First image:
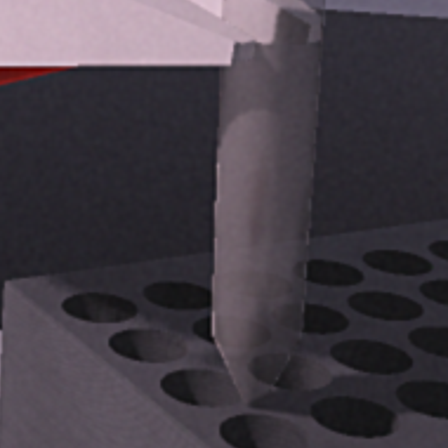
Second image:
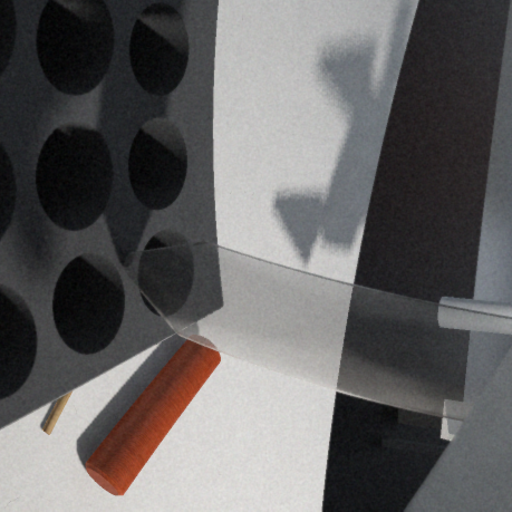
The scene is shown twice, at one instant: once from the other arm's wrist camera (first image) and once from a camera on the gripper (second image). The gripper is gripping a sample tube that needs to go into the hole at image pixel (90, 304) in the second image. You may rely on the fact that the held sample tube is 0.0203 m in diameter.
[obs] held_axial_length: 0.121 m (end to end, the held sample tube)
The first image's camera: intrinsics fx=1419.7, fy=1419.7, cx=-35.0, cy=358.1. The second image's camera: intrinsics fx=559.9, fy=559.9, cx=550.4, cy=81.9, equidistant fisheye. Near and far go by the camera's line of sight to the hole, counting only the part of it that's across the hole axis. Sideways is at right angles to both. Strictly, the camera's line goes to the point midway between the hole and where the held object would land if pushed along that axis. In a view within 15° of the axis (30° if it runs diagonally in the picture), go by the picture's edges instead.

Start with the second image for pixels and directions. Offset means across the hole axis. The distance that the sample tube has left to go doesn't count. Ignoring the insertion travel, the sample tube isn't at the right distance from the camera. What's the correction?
Bring it closer to the camera.
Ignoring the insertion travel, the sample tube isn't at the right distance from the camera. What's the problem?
It's too far from the camera.
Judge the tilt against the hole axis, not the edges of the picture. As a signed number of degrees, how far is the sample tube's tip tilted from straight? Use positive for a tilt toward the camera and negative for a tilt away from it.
+6°
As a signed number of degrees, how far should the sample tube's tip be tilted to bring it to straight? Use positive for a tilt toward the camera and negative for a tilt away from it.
-6°
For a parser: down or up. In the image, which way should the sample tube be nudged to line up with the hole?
down
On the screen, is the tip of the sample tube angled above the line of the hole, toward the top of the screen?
Yes
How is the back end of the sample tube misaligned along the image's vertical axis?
Tilted down
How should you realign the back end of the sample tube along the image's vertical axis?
Tilt it up
